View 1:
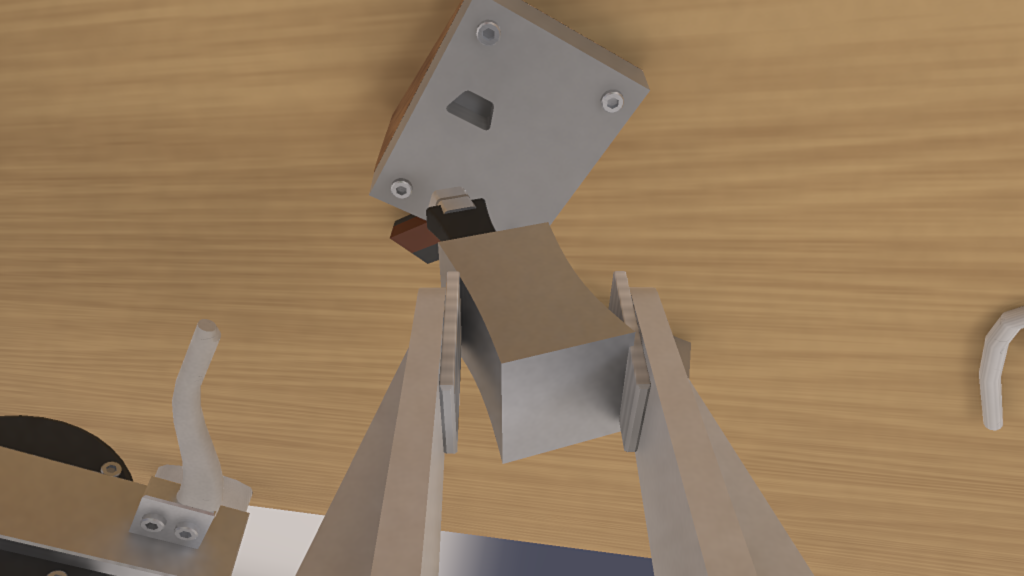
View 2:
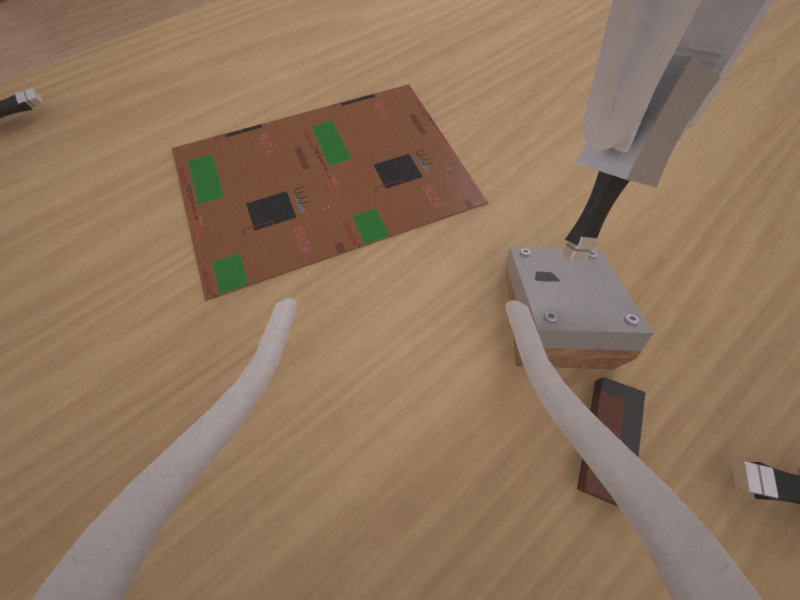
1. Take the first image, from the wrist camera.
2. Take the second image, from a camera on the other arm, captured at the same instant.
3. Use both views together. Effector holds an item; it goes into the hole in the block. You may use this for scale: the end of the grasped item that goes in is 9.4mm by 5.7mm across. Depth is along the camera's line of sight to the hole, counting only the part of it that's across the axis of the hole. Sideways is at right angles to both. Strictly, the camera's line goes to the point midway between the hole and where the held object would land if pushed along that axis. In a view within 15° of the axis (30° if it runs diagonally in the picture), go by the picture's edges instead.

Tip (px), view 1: (448, 200)
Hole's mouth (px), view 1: (473, 109)
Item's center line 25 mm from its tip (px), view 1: (488, 267)
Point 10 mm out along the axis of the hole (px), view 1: (472, 133)
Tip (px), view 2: (572, 258)
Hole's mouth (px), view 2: (545, 276)
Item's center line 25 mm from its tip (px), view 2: (609, 186)
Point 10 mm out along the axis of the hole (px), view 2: (553, 256)
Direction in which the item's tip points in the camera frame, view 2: [-0.25, 0.85, 0.46]
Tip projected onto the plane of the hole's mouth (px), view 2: (556, 295)
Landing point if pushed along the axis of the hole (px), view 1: (451, 154)
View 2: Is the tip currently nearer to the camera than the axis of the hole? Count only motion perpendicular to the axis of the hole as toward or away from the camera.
Yes
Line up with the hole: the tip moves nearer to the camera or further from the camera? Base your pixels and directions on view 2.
Further
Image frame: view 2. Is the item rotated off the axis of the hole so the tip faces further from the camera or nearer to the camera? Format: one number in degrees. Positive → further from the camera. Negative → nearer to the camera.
-18
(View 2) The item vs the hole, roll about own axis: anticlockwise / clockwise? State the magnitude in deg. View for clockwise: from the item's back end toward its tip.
Anticlockwise, 29 deg
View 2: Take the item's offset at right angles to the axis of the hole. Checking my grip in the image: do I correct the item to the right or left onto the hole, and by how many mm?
Left, 6.2 mm
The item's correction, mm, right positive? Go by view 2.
-6.2 mm
